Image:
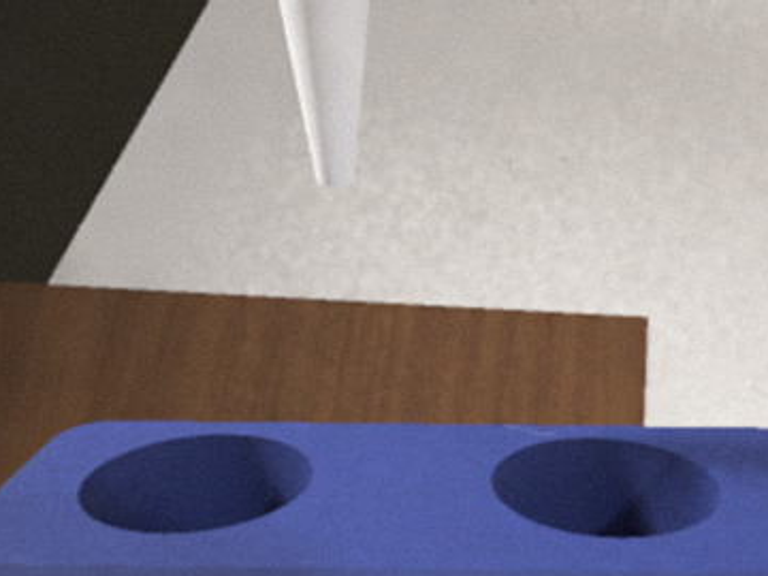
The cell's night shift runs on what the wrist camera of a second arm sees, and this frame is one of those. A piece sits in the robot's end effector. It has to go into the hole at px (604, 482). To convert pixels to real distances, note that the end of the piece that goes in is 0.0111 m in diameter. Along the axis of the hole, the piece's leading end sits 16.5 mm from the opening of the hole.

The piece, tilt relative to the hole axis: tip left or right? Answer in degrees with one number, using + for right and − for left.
0
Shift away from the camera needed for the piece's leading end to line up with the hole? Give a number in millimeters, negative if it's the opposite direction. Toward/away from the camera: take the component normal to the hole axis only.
-9
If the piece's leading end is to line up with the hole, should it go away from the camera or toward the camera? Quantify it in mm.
toward, 9 mm
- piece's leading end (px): (335, 183)
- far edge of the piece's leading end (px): (337, 180)
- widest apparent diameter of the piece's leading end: 35 px
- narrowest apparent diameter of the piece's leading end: 5 px
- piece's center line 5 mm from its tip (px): (330, 95)
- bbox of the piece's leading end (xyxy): [317, 180, 353, 185]
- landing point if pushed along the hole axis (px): (350, 426)
